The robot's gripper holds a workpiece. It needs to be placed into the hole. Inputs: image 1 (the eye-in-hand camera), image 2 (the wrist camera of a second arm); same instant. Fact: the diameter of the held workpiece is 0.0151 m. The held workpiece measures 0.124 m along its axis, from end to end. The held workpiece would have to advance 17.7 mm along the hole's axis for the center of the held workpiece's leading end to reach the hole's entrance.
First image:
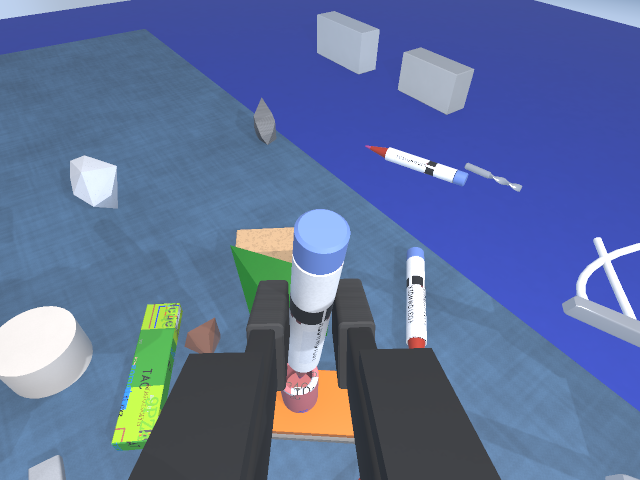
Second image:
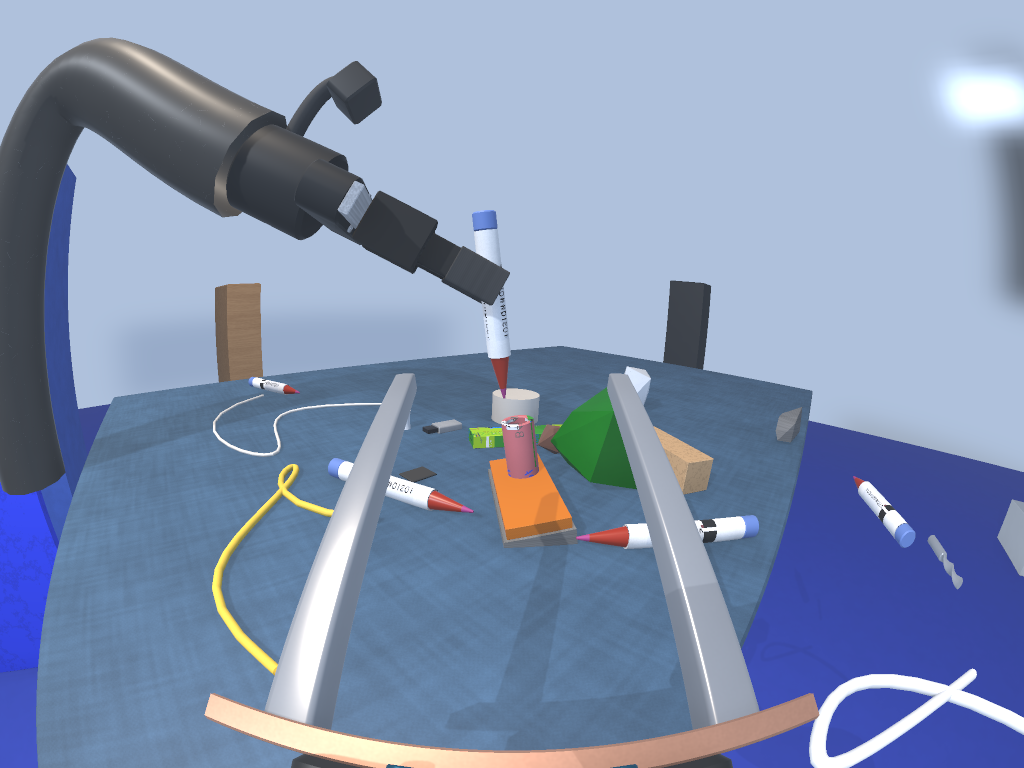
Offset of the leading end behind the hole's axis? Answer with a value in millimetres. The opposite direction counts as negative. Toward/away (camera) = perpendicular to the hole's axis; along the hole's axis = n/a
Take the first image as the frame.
-7.5

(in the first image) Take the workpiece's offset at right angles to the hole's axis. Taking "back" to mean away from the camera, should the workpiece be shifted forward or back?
back

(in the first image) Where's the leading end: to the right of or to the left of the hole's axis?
right

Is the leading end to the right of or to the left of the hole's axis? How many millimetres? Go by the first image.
right, 0.9 mm

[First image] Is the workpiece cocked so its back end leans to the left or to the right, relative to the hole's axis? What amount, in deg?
right, 4°
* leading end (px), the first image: [300, 377]
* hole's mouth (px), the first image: [298, 374]
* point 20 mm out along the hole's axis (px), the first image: [296, 361]
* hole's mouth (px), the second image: [517, 420]
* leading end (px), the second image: [504, 398]
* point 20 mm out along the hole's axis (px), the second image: [514, 392]
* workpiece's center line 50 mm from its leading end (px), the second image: [496, 325]
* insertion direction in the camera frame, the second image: [0.12, 0.97, 0.23]
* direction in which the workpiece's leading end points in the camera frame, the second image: [0.10, 0.95, 0.31]
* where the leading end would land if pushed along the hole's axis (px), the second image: [507, 422]
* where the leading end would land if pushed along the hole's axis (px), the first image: [301, 387]

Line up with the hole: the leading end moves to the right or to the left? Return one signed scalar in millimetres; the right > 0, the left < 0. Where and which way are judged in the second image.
7.0

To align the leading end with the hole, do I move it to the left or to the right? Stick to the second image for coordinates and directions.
right

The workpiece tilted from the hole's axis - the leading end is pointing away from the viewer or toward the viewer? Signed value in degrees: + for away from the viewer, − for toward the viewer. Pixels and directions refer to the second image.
4

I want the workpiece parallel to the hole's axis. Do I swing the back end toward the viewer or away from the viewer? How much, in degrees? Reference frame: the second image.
away, 4°
